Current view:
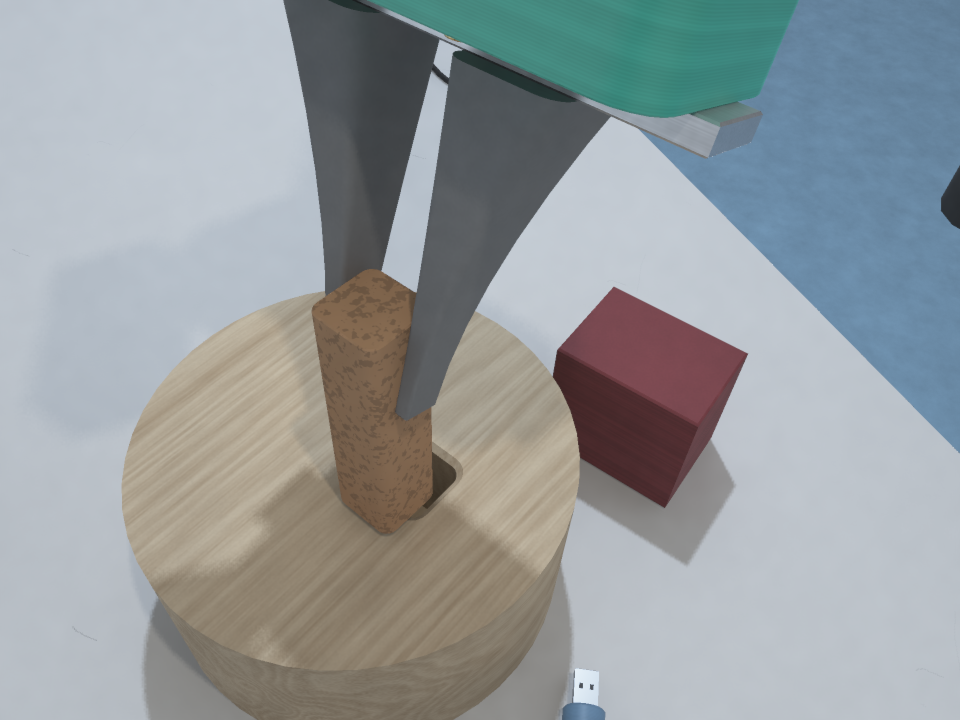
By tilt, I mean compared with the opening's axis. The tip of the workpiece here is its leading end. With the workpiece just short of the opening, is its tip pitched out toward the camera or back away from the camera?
Out toward the camera

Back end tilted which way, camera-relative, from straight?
Away from the camera.

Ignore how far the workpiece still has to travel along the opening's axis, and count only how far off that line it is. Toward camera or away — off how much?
8.0 mm toward the camera.

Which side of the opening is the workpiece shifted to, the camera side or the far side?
The camera side, 8.0 mm.

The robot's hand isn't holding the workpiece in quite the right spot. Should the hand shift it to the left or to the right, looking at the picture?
It should shift it to the right.

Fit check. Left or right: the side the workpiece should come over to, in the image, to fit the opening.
Right

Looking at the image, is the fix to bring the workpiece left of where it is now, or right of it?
The fix is to bring it right.
